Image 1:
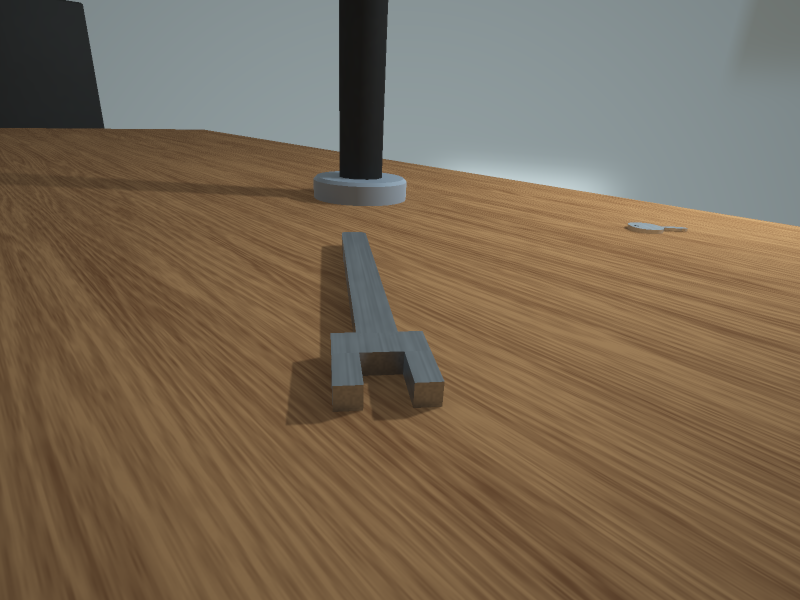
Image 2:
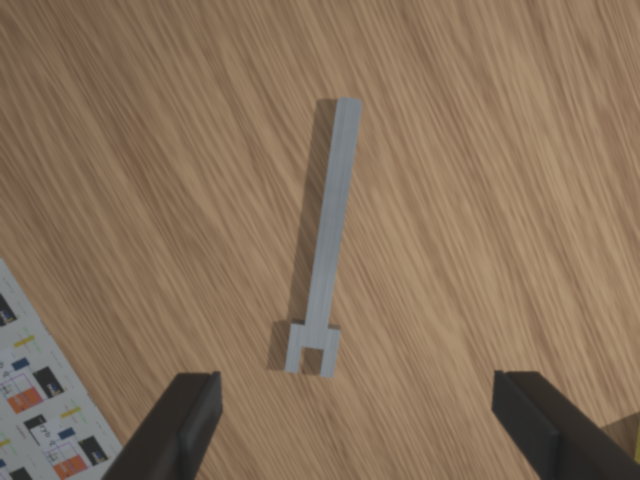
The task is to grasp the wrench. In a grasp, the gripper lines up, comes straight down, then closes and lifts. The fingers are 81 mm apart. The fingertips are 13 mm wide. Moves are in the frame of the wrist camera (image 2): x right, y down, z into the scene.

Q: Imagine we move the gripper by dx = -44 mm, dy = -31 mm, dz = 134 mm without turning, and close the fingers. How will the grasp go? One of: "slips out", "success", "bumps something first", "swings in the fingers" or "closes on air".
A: bumps something first

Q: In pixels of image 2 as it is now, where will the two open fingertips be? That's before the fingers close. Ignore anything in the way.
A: (208, 261) and (332, 260)

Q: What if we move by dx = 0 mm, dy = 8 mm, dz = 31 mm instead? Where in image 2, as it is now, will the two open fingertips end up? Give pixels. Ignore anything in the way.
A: (243, 381) and (455, 380)

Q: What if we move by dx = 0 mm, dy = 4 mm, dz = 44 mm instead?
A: (249, 358) and (443, 357)

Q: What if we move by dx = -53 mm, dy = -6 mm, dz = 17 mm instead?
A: (81, 354) and (315, 353)

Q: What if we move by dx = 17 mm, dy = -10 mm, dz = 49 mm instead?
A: (291, 322) and (480, 321)

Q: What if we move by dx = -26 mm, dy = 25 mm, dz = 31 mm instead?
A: (176, 423) and (387, 422)

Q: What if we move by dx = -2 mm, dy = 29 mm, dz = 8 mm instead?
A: (222, 472) and (474, 471)

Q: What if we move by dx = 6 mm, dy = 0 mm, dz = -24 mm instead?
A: (219, 431) and (561, 429)

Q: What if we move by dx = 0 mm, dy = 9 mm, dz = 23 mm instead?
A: (238, 391) and (462, 390)
